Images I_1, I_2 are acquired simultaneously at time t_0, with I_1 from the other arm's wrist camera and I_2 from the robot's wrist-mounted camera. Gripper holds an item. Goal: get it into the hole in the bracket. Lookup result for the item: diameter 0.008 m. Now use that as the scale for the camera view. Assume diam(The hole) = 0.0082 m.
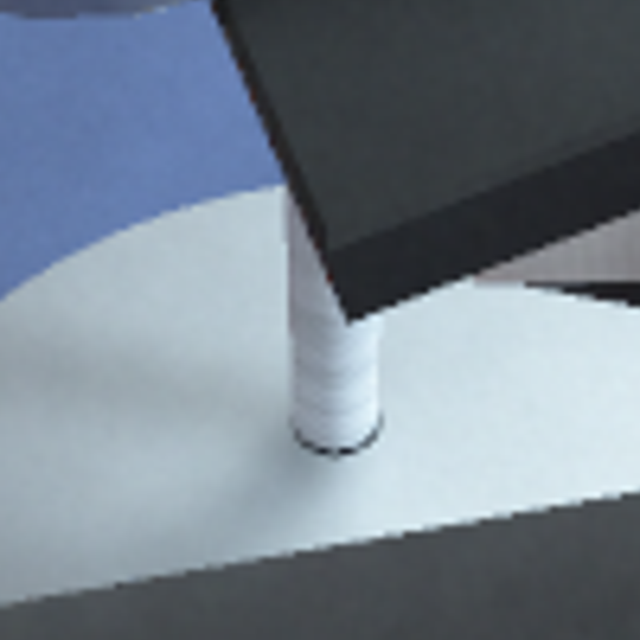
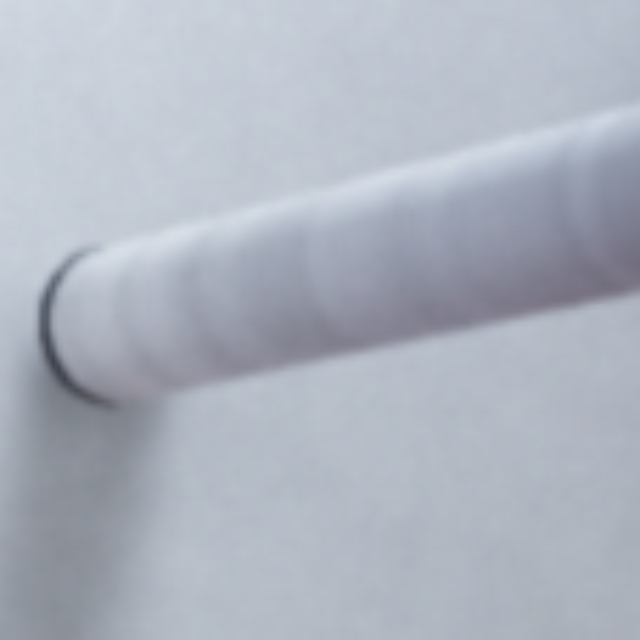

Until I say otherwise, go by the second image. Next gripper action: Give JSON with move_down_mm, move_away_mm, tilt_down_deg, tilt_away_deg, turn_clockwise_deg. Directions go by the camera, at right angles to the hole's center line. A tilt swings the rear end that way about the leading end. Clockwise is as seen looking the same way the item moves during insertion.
{"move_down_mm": -0.1, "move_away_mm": 0.0, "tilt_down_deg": 0, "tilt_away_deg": 0, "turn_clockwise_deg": 0}
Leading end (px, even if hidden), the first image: (335, 420)
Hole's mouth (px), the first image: (336, 421)
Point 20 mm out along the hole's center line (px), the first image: (334, 277)
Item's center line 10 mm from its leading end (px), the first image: (334, 350)
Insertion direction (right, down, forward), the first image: [0.06, 0.64, 0.76]
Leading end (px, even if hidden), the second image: (113, 327)
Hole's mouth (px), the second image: (111, 326)
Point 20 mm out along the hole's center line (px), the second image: (381, 261)
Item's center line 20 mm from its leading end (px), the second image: (385, 261)
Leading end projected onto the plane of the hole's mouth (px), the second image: (111, 327)
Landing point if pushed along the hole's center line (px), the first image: (335, 421)
